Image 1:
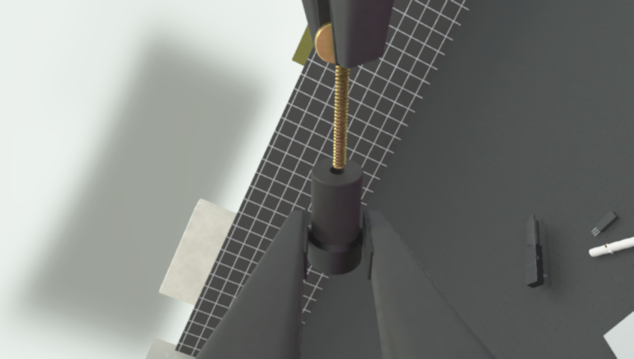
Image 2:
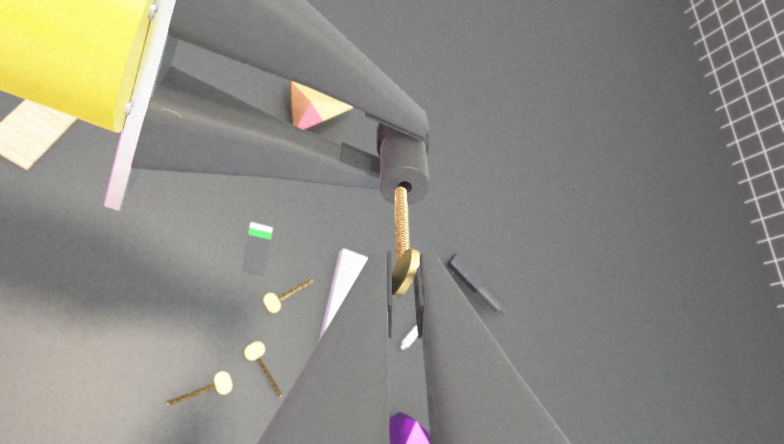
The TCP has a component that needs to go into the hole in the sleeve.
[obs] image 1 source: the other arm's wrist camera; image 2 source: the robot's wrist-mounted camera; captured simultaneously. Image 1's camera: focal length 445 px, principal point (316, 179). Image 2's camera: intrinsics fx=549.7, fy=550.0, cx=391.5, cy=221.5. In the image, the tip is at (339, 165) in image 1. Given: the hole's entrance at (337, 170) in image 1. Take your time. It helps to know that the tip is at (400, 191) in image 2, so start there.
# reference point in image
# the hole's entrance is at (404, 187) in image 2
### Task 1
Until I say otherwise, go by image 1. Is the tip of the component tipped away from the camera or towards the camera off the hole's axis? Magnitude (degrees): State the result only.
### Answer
0°
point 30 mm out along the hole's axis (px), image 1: (340, 81)
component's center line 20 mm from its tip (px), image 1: (341, 107)
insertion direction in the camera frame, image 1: [0.00, 0.83, 0.56]
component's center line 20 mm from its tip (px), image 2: (402, 229)
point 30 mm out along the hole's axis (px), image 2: (407, 246)
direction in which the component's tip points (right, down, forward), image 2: [-0.01, -0.63, 0.77]
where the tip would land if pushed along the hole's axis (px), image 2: (400, 187)
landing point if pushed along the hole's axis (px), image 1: (339, 172)
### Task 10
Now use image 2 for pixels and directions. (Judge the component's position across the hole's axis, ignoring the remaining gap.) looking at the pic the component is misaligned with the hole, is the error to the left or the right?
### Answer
to the left
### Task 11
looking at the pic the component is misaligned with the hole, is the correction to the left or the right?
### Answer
to the right
